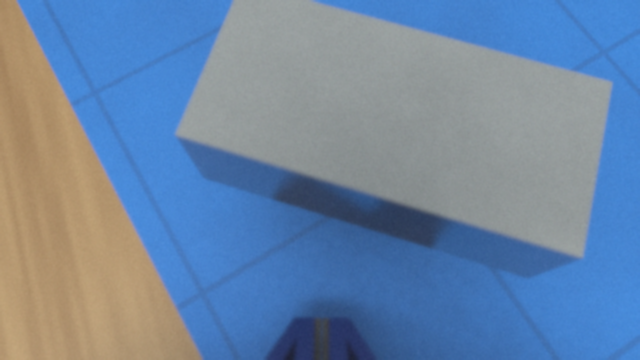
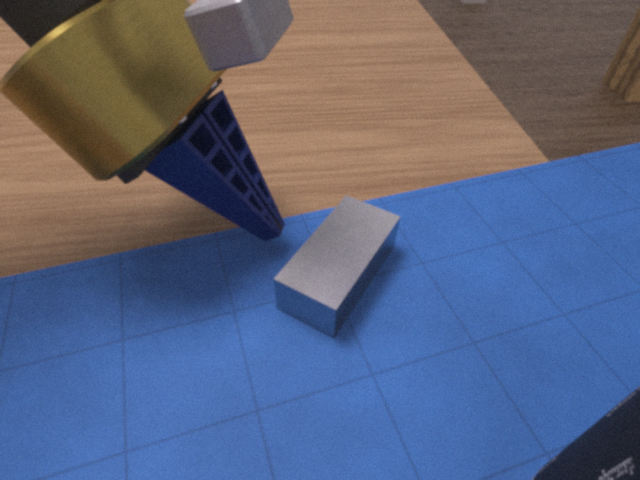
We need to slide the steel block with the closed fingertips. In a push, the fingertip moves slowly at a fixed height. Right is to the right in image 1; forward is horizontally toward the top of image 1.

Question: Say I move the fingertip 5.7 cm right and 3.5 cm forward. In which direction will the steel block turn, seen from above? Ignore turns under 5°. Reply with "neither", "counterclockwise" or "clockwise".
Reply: counterclockwise

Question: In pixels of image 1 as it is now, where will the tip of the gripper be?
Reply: (587, 171)

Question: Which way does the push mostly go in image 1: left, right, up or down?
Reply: right

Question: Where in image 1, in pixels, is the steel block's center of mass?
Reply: (388, 134)

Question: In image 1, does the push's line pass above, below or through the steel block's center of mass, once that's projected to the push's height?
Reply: Below it

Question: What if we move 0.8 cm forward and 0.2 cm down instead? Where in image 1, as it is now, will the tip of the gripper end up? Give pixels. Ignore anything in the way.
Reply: (321, 304)
